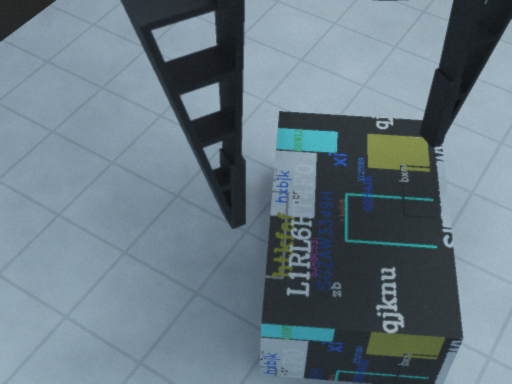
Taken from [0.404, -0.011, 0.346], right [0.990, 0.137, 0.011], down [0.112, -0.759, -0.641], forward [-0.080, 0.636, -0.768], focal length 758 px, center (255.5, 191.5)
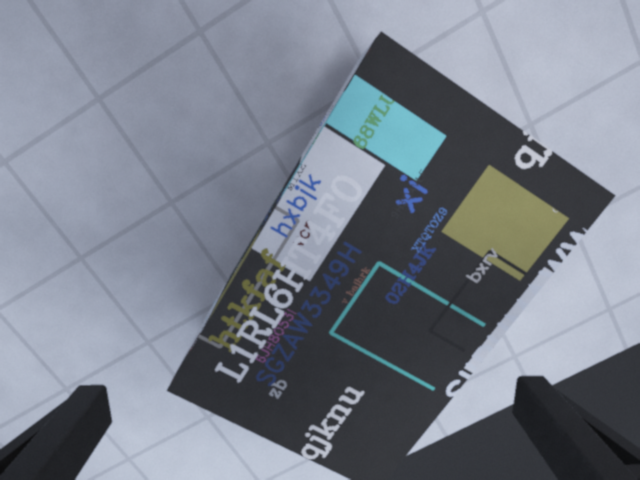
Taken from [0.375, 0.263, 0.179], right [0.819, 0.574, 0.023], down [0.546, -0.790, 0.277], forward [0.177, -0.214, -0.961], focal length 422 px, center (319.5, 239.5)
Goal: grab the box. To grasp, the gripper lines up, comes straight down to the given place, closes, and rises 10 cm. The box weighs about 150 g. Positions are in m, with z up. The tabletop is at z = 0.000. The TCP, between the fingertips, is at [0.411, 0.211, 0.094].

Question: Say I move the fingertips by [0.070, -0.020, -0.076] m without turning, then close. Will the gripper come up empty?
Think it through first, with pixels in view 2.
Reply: Open fingertips: [309, 401] and [520, 396]
Their height above the table: 0.018 m
Way in: a finger hits the box at [306, 444].
Answer: Yes

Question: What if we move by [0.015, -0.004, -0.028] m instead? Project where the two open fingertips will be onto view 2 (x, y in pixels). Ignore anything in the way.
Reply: [188, 378] and [497, 371]

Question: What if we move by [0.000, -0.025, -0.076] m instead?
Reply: [164, 327] and [390, 323]
